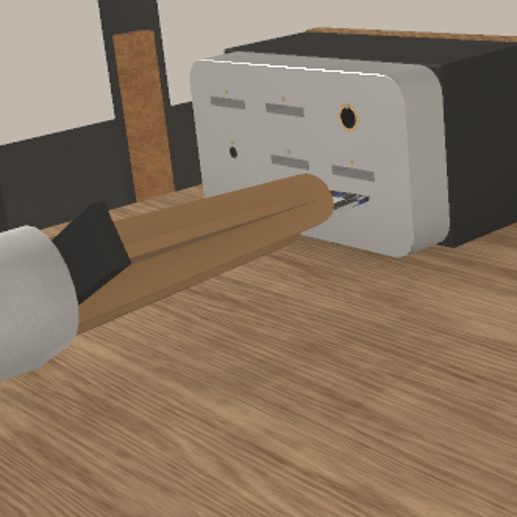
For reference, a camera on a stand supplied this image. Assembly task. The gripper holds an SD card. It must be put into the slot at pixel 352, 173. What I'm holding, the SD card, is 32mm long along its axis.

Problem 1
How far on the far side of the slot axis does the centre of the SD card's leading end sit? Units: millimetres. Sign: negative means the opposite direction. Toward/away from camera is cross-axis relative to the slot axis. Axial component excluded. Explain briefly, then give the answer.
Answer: Leading end at x=346, y=194, slot at x=352, y=173
Gap along the axis ≈ 25.0 mm
Pushed straight in, it lands at x=389, y=180
Its miss has a component of 32.2 px towards the camera
Scale that way ≈ 1.58 px/mm
Offset = 32.2 / 1.58 = 20.4 mm
So: -20.4

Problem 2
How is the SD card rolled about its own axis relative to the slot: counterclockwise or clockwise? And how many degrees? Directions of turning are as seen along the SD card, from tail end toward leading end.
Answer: 0°

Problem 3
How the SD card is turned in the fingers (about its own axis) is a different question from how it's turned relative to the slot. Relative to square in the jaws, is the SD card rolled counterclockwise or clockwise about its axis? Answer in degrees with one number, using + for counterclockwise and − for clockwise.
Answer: -31

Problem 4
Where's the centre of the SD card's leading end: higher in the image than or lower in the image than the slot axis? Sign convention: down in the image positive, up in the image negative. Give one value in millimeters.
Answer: 7.8

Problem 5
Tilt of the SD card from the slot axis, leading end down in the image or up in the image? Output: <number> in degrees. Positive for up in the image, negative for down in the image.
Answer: 2

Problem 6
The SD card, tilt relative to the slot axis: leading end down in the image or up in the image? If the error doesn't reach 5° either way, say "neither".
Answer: neither

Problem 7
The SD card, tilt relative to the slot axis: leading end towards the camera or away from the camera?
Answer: away
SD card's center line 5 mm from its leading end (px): x=338, y=197
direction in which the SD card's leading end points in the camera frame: [0.65, -0.29, 0.70]
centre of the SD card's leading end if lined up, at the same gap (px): x=310, y=187
